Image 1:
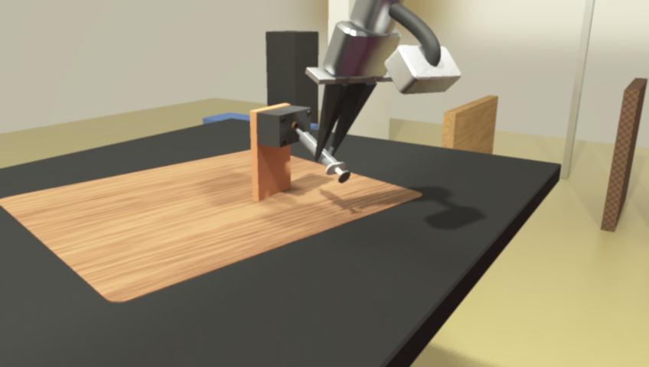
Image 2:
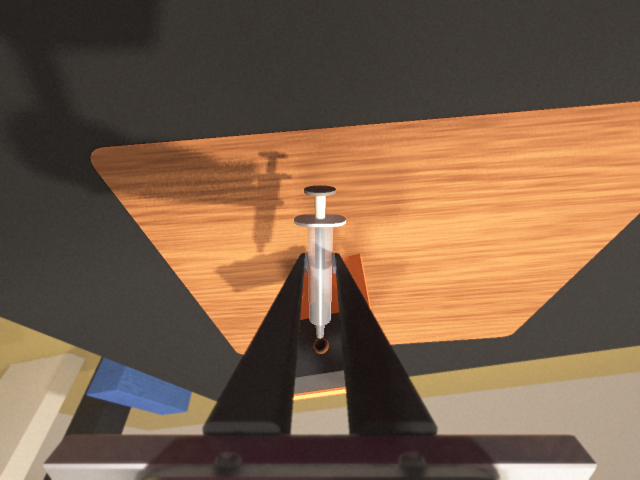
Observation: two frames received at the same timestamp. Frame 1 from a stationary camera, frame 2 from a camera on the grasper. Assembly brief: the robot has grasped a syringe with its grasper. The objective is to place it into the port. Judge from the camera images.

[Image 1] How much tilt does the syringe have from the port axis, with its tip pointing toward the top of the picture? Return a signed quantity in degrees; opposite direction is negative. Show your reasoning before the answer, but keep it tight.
Tip at (297, 130)
50 mm back along its center line: (322, 155)
If it were straight, that would be at (335, 135)
The difference has a component of 21.4 px toward the bottom of the picture
At about 0.92 px/mm, that's 21.4 / 0.92 = 23.3 mm
Its tail end leans asin(23.3 / 50) = 28° that way, so its tip points toward the top of the picture
So: 28
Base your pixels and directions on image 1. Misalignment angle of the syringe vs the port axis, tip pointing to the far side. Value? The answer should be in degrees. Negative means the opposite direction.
13
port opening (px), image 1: (296, 126)
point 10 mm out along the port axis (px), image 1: (303, 127)
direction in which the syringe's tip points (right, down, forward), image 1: [-0.57, -0.60, 0.56]
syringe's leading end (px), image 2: (320, 335)
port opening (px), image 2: (320, 344)
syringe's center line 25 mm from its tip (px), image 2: (320, 301)
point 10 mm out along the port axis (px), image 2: (314, 338)
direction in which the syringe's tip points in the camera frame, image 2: [0.00, 0.91, 0.41]
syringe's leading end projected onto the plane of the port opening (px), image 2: (321, 337)
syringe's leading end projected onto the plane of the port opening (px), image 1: (295, 130)
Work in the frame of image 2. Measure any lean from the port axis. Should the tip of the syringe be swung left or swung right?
It should be swung right.
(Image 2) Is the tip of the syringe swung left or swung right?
It's swung left.
